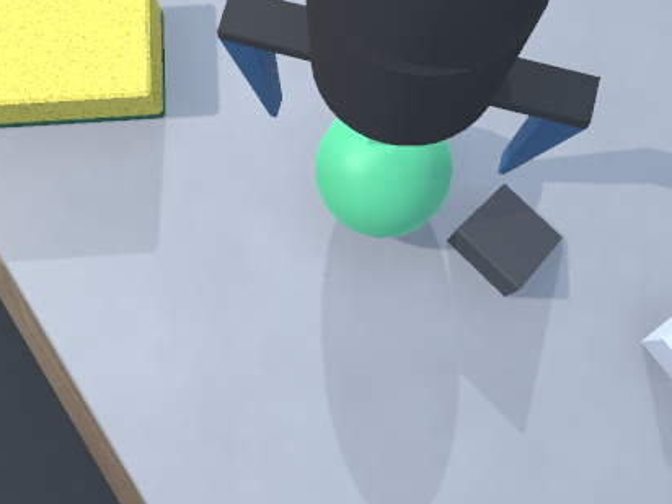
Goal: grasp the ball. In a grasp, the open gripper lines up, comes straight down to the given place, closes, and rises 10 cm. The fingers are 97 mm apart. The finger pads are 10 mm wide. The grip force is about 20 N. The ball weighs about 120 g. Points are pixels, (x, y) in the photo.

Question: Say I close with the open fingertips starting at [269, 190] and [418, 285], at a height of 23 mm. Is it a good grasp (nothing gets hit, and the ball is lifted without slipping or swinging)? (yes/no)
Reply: no
